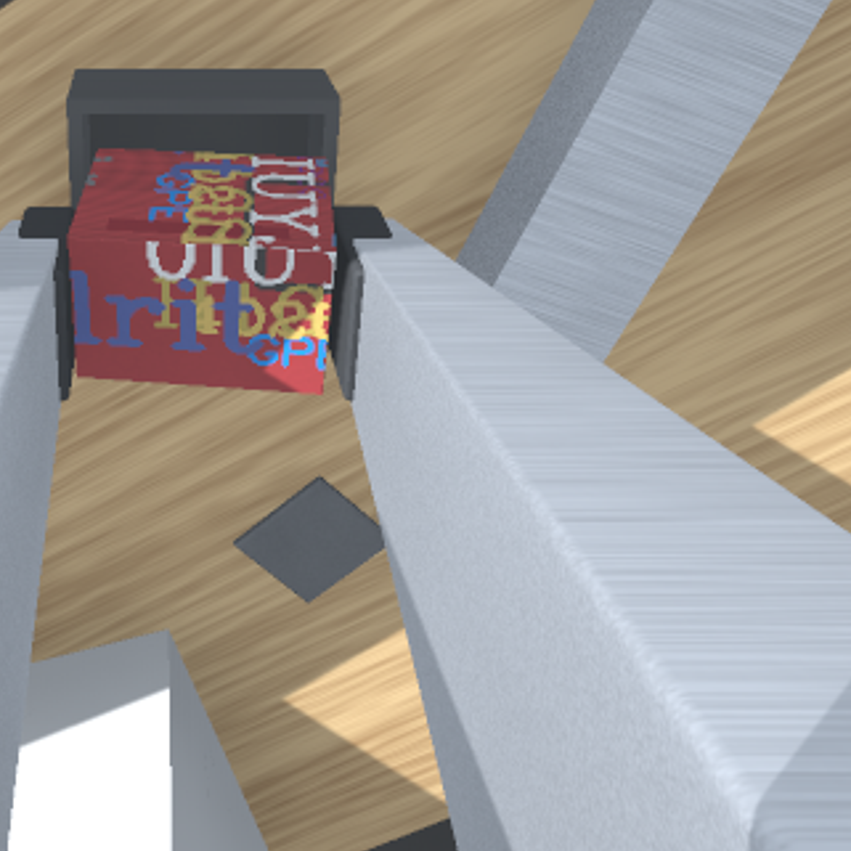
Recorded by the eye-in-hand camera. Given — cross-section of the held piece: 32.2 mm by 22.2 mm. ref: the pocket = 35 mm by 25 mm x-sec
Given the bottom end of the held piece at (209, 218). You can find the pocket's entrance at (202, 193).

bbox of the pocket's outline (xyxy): [82, 113, 324, 267]
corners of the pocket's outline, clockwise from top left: (82, 114), (324, 113), (315, 267), (87, 267)
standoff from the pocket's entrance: 3 mm
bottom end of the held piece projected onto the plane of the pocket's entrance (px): (208, 209)
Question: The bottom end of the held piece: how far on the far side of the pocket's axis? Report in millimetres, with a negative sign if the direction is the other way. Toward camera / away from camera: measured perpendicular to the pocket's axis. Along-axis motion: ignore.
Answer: 3
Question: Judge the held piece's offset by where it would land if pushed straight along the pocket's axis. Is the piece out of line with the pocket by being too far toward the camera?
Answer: No
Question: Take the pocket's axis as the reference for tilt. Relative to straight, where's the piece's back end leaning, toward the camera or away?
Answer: It's leaning away from the camera.
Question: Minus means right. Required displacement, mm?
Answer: 1 mm
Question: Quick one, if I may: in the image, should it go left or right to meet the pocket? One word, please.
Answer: left
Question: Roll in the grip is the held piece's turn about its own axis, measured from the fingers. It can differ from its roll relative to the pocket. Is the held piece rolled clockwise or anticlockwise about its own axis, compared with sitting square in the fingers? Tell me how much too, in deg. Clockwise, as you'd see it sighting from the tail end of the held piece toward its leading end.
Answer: anticlockwise, 0.4 degrees
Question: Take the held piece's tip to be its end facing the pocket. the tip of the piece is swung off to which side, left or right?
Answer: right
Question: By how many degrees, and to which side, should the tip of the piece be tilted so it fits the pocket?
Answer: 7.1° to the left
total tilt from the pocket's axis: 9.4 degrees
